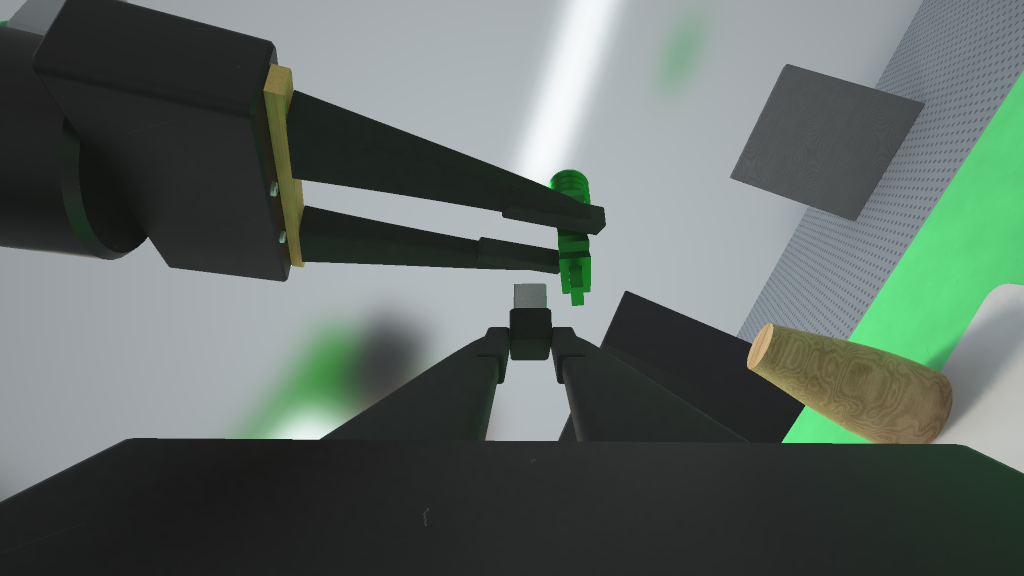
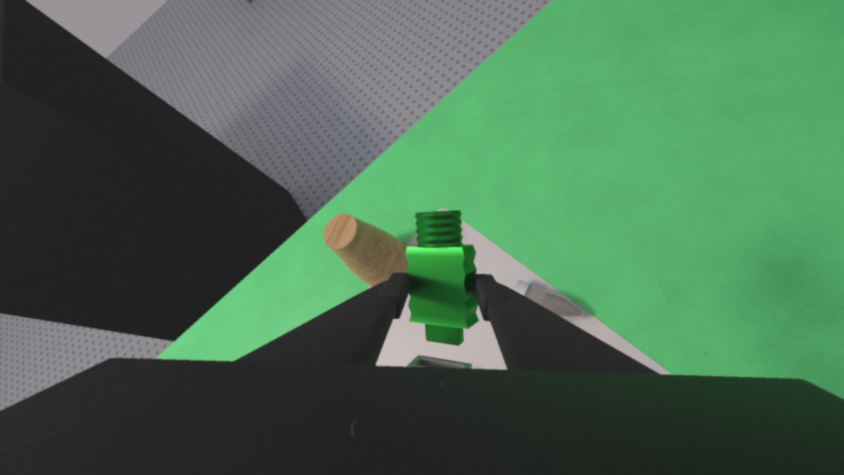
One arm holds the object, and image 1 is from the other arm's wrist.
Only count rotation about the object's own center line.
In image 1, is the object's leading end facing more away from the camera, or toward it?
toward

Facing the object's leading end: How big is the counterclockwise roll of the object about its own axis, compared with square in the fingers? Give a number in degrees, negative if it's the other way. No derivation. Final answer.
28

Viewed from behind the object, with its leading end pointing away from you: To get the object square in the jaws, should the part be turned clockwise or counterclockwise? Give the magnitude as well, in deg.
counterclockwise, 28 degrees

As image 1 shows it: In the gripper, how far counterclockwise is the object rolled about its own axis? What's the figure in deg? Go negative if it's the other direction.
28
